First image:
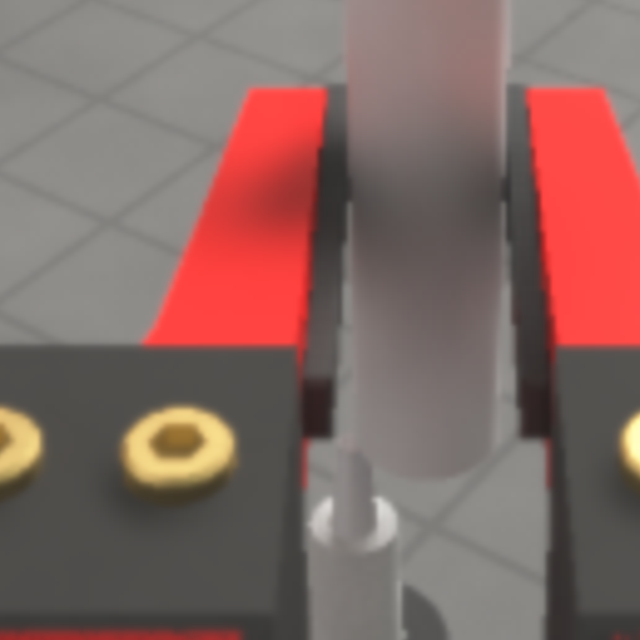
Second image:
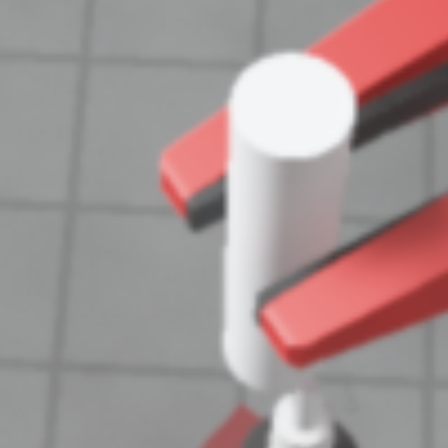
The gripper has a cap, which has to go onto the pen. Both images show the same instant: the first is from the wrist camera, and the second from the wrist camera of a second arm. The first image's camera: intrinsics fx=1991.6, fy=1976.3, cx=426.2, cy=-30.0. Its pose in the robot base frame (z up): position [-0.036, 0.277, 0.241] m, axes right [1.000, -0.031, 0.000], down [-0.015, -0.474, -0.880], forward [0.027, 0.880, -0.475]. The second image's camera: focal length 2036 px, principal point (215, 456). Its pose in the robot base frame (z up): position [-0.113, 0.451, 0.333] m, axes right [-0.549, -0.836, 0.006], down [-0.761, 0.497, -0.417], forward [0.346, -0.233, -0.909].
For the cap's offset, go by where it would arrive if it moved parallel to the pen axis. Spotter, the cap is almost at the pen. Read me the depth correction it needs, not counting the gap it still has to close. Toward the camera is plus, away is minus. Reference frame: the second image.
+3.9 mm
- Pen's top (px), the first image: (352, 441)
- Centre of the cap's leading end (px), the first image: (426, 433)
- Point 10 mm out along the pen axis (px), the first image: (350, 334)
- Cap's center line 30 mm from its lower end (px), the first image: (426, 88)
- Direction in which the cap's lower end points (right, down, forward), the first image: [0.00, 0.88, 0.48]
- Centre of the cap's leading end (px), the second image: (274, 348)
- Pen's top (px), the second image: (307, 385)
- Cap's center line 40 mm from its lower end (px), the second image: (290, 137)
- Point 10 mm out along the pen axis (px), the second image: (312, 340)
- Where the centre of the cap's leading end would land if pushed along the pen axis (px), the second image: (274, 349)
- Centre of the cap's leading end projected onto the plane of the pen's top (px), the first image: (426, 434)

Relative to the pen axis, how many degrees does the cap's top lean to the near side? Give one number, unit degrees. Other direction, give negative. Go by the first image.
0
